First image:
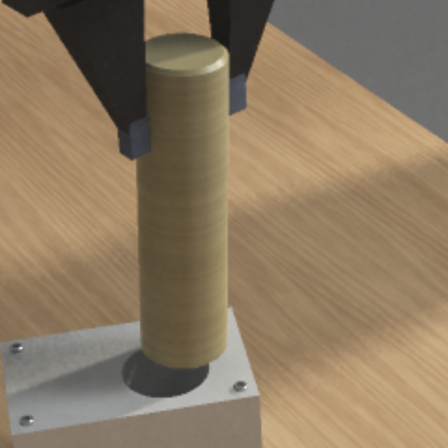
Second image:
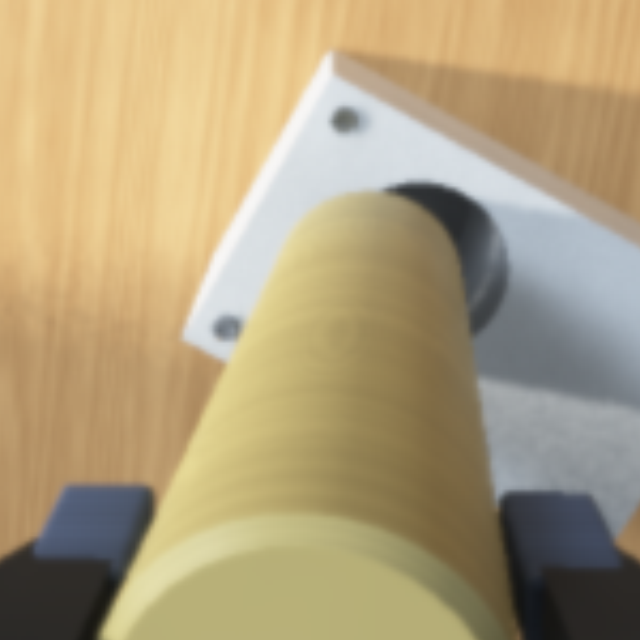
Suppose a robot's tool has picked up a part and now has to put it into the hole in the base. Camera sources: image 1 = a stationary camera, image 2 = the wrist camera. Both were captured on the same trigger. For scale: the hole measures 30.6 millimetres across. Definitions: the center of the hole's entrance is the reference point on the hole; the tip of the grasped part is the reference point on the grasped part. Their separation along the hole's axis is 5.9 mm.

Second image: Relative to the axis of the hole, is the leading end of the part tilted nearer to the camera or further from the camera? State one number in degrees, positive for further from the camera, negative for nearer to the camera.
1
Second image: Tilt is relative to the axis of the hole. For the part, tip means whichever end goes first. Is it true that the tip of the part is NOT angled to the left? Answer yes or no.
yes
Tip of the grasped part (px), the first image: [183, 346]
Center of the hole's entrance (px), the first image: [165, 369]
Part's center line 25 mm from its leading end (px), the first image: [183, 286]
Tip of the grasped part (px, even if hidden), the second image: [368, 278]
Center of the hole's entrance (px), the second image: [417, 270]
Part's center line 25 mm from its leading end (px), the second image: [361, 325]
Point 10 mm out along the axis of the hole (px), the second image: [422, 287]
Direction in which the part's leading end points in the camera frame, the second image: [0.10, -0.21, 0.97]
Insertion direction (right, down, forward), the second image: [0.03, -0.21, 0.98]
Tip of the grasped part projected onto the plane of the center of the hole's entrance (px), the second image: [367, 269]
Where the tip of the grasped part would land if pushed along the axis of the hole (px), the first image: [185, 359]
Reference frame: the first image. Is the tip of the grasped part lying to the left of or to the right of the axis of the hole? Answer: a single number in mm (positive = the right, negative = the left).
7.0
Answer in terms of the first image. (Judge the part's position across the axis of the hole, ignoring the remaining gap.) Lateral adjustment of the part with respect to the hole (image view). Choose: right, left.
Left
